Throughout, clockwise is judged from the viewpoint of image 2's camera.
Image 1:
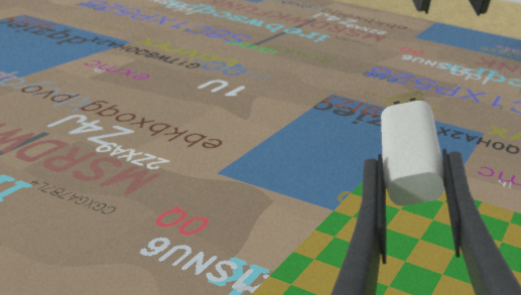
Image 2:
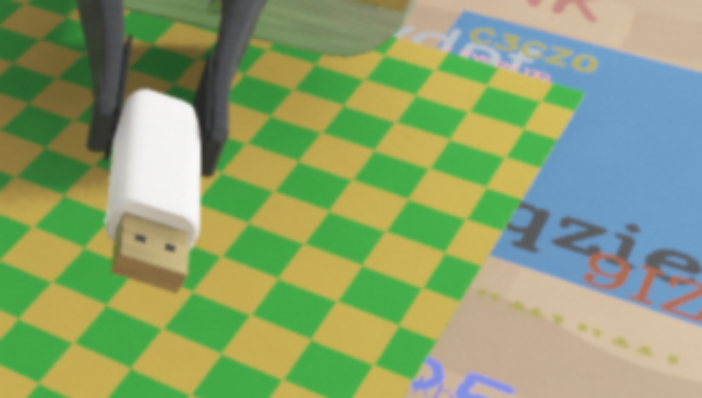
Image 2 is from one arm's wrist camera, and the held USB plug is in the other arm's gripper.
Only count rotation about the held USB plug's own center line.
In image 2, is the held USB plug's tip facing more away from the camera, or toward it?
toward
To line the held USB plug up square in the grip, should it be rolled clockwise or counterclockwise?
counterclockwise
